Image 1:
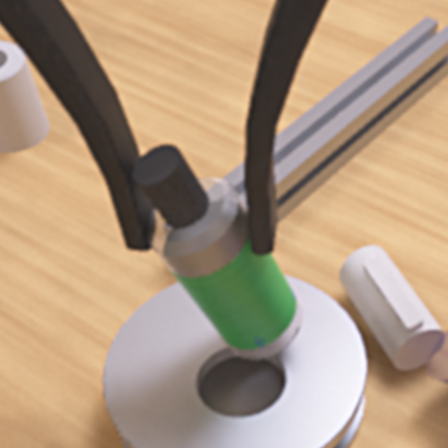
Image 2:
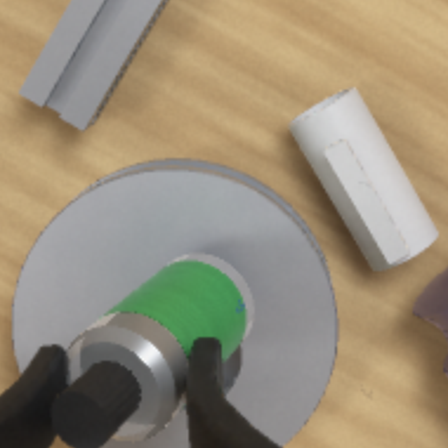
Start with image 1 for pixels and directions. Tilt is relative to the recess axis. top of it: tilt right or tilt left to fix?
right

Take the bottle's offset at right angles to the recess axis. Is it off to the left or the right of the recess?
right

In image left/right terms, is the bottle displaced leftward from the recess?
No

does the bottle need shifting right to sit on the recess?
no

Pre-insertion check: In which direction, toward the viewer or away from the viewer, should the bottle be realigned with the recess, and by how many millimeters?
Toward the viewer, 11.2 mm
